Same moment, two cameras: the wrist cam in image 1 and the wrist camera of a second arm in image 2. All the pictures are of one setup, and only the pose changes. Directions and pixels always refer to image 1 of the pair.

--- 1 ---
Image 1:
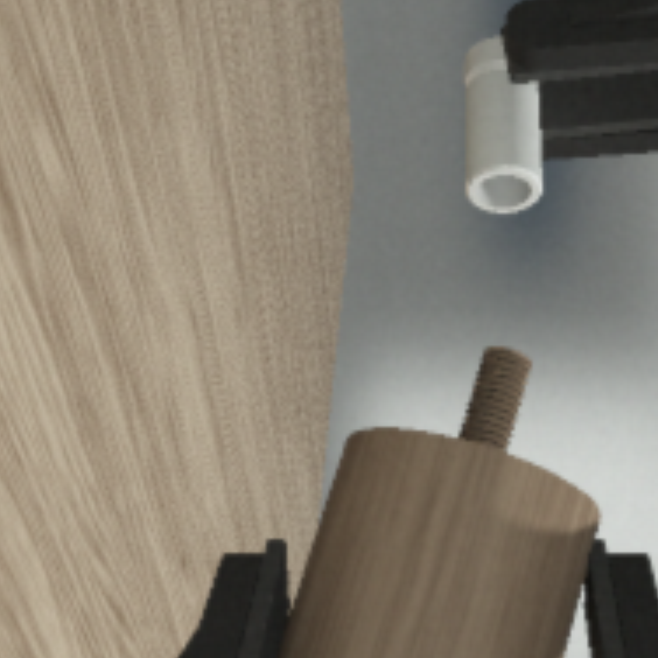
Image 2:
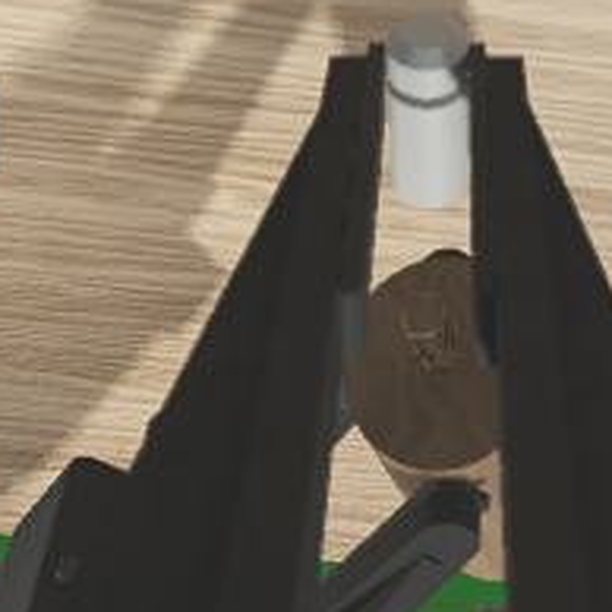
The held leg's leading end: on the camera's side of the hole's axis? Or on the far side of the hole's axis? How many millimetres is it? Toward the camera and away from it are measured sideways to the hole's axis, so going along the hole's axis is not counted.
camera's side, 1 mm
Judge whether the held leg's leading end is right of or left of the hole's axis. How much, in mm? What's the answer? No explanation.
0 mm

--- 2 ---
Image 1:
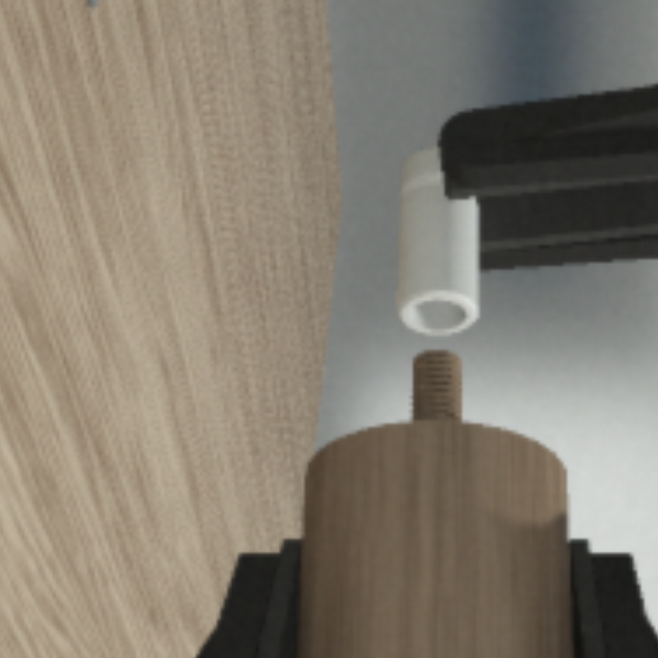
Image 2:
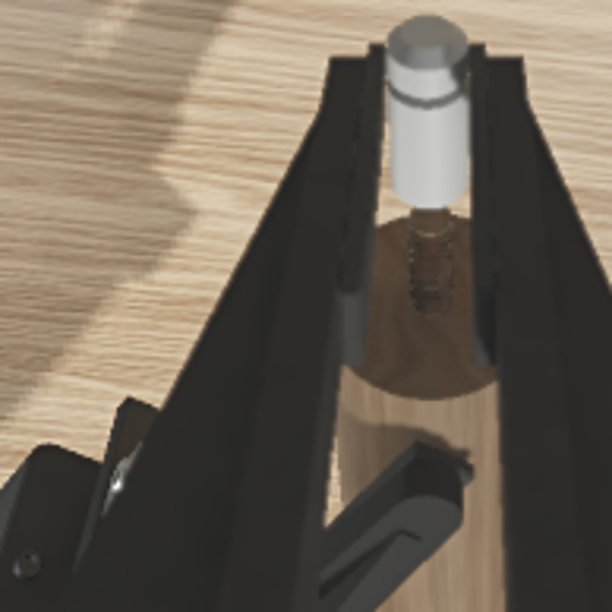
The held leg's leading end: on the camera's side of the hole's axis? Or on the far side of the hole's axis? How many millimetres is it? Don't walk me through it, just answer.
0 mm
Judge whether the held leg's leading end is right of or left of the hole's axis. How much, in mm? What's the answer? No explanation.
0 mm

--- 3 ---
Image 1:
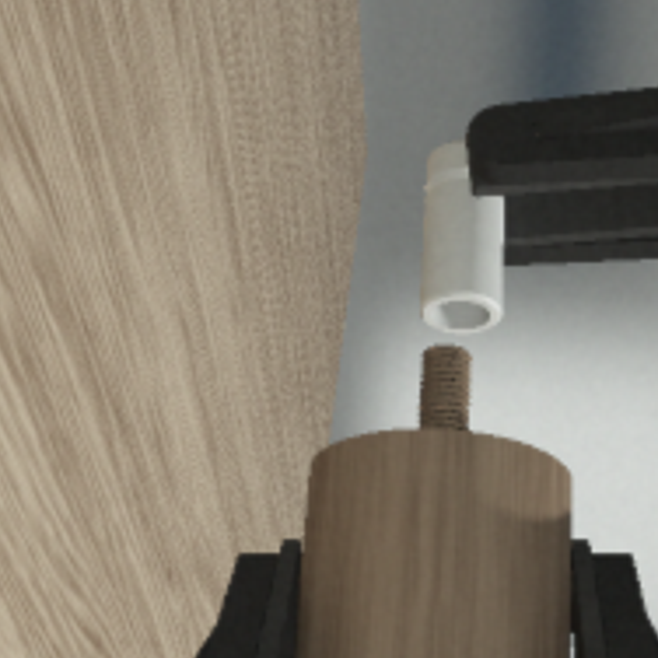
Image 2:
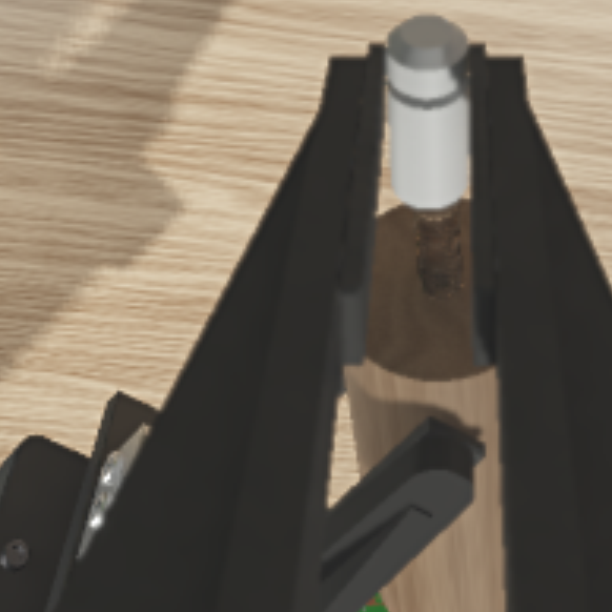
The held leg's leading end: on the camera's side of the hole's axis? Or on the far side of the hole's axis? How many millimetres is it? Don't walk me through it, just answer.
far side, 1 mm
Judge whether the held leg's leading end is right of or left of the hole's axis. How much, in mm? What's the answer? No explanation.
left, 1 mm

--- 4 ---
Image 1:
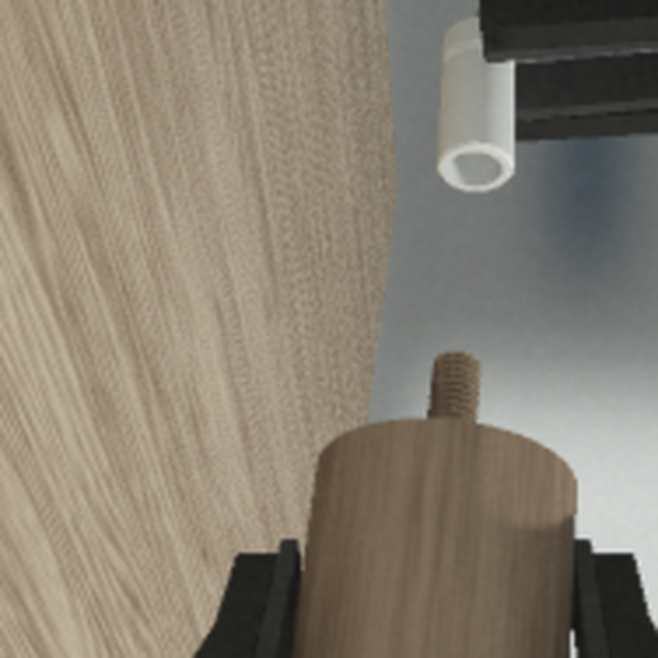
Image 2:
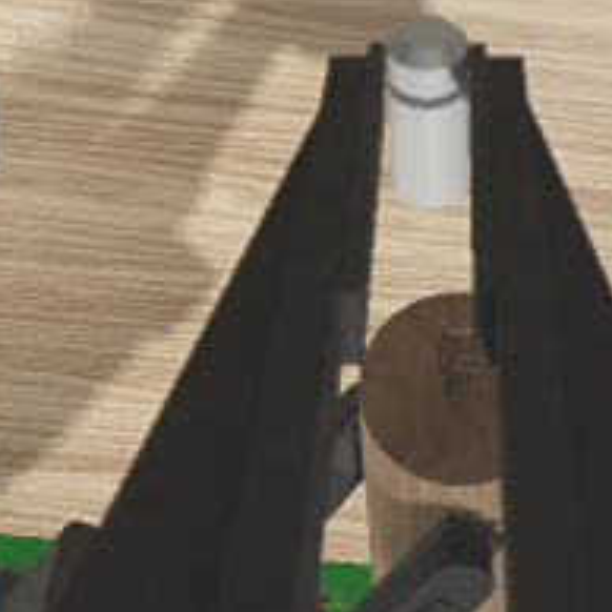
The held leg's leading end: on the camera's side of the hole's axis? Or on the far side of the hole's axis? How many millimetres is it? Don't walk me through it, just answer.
far side, 4 mm
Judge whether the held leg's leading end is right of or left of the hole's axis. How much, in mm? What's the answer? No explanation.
left, 1 mm
